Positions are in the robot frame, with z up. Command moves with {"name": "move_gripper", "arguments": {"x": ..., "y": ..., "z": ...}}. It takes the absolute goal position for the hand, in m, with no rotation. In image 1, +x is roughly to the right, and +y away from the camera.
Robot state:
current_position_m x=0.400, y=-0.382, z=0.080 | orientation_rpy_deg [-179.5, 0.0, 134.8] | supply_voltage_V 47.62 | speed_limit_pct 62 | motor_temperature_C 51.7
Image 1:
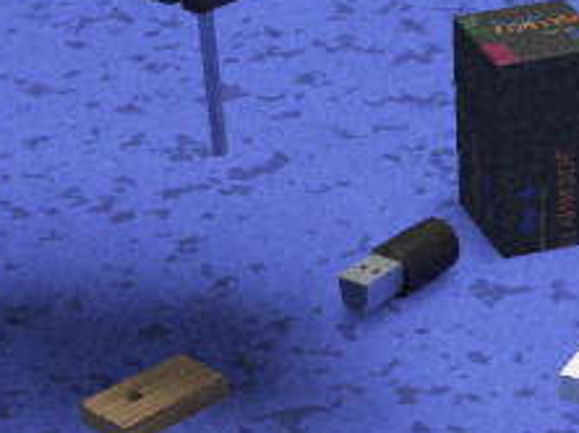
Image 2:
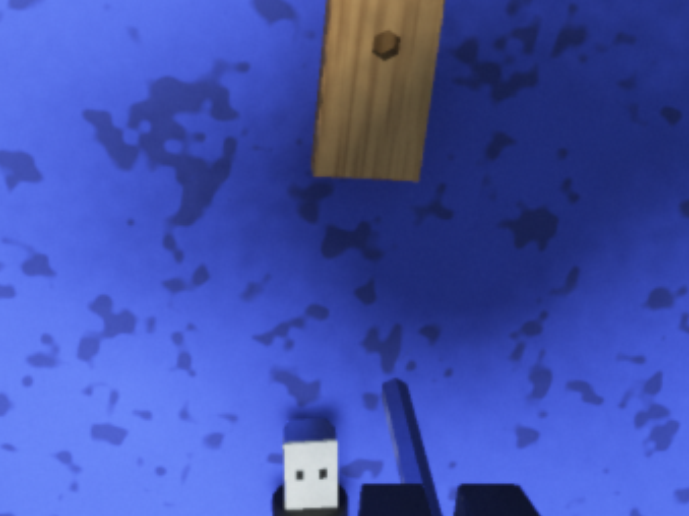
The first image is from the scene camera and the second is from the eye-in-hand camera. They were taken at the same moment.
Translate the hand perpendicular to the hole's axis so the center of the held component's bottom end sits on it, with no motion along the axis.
{"name": "move_gripper", "arguments": {"x": 0.380, "y": -0.399, "z": 0.080}}
